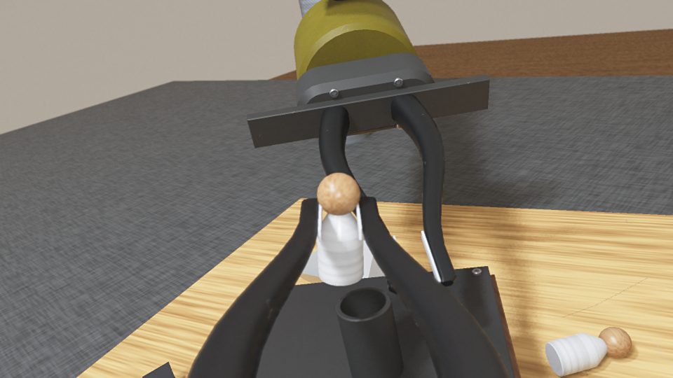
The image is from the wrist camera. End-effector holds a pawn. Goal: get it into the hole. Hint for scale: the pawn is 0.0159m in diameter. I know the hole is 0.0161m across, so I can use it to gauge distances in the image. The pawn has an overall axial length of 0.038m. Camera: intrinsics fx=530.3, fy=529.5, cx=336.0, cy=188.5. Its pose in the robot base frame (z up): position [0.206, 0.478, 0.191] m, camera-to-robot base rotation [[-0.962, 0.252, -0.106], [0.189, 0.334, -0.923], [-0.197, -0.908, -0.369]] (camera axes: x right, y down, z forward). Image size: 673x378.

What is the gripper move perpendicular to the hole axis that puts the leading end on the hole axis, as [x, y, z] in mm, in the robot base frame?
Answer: [-4.4, 8.2, 0.0]
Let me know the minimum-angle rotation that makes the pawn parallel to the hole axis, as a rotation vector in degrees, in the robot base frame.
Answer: [1, 9, 0]
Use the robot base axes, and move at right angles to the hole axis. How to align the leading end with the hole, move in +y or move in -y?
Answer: +y
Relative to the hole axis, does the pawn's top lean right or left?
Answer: right
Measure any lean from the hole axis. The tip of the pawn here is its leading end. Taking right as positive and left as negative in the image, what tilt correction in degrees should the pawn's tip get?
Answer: 9°
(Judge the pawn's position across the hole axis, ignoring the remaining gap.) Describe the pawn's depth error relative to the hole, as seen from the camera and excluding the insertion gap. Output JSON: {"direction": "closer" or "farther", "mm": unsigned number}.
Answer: {"direction": "farther", "mm": 8}
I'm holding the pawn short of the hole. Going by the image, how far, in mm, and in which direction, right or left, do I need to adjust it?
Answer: 5 mm, right
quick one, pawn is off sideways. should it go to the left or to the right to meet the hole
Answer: to the right
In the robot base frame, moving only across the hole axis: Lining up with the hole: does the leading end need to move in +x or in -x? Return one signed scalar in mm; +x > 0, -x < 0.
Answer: -4
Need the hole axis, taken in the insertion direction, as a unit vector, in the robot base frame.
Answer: [0.00, 0.00, -1.00]
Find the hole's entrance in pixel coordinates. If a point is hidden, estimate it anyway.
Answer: [363, 302]
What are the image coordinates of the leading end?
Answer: [341, 274]
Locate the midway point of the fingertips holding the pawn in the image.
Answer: [338, 201]
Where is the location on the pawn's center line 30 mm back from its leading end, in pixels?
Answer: [338, 195]
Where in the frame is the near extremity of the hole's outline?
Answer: [366, 316]
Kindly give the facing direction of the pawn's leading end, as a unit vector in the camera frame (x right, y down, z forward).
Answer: [0.03, 0.93, 0.37]
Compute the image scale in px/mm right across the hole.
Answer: 2.9
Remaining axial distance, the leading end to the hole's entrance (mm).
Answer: 8 mm
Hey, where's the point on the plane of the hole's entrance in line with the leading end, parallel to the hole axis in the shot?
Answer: [345, 294]
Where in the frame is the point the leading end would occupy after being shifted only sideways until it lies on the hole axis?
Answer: [358, 282]
